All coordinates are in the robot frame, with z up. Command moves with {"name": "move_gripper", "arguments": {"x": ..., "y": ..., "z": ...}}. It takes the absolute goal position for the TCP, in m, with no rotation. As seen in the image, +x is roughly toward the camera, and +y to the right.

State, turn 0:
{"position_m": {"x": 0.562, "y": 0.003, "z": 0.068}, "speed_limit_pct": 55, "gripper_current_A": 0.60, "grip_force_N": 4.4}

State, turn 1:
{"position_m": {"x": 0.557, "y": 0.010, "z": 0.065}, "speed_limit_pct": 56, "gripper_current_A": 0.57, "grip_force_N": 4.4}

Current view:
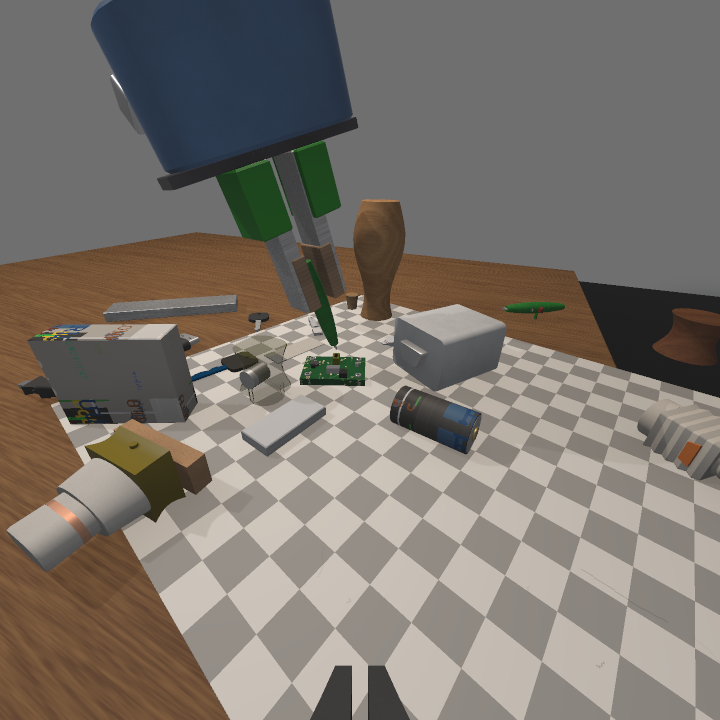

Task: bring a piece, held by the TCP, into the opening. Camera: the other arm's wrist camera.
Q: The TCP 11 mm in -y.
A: {"name": "move_gripper", "arguments": {"x": 0.557, "y": -0.001, "z": 0.065}}
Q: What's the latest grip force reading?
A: 4.4 N
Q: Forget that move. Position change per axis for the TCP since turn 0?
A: {"x": -0.005, "y": 0.007, "z": -0.003}
